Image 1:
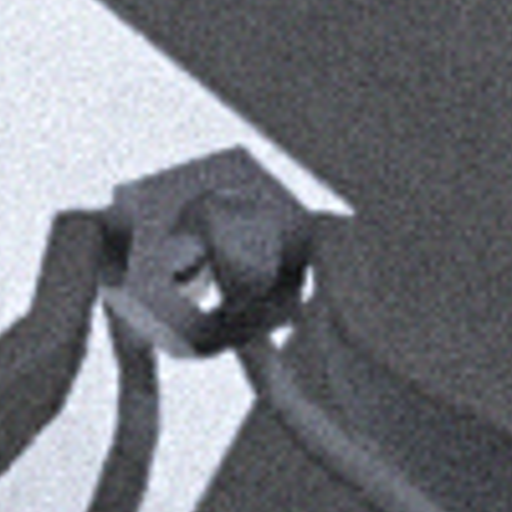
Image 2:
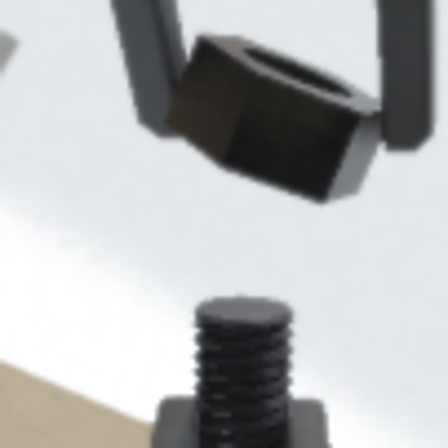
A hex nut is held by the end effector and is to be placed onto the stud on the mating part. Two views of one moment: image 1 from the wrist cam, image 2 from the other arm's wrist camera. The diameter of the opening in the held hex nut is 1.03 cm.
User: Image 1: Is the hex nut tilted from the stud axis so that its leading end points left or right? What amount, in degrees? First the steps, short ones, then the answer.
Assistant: Leading end at [187, 254]
10 mm back along its center line: [230, 249]
If it were straight, that would be at [186, 246]
The difference has a component of 43.9 px right
At about 12.21 px/mm, that's 43.9 / 12.21 = 3.6 mm
Its back end leans asin(3.6 / 10) = 21° that way, so its leading end points left
Final answer: left, 21°
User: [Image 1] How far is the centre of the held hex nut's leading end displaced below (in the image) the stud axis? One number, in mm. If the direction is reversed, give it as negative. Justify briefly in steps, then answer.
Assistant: Leading end at [187, 254], stud at [163, 227]
Gap along the axis ≈ 14.4 mm
Pushed straight on, it lands at [187, 264]
Its miss has a component of 37.2 px down in the image
Scale that way ≈ 10.04 px/mm
Offset = 37.2 / 10.04 = 3.7 mm
Final answer: 3.7
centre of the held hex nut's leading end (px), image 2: [262, 162]
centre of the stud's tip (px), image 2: [243, 307]
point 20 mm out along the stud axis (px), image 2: [247, 93]
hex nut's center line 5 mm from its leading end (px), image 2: [283, 110]
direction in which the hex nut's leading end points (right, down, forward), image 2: [-0.38, 0.87, 0.31]
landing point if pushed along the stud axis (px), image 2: [259, 319]
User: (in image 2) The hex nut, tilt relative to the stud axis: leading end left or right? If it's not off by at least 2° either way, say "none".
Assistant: left
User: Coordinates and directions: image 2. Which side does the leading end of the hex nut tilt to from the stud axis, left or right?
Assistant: left
